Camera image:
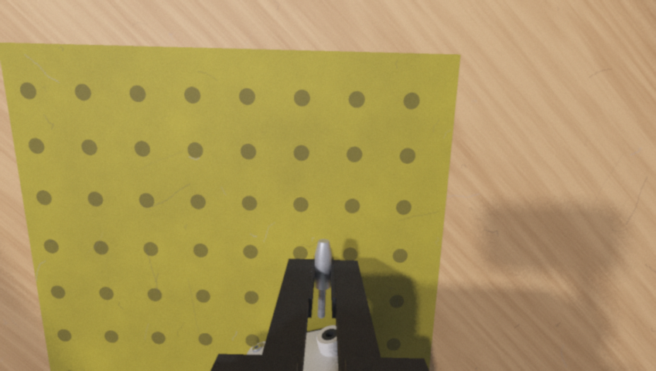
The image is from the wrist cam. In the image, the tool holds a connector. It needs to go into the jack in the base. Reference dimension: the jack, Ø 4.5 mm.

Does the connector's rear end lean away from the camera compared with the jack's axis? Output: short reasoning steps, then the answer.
Leading end at [321, 316]
30 mm back along its center line: [323, 264]
If it were straight, that would be at [307, 264]
The difference has a component of 1.6 px toward the camera
At about 0.82 px/mm, that's 1.6 / 0.82 = 2.0 mm
Its rear end leans asin(2.0 / 30) = 4° that way, so its leading end points away from the camera
So: no
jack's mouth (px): [329, 334]
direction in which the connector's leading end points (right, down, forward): [-0.03, 0.98, 0.20]
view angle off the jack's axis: 54 deg
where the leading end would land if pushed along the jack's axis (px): [326, 337]
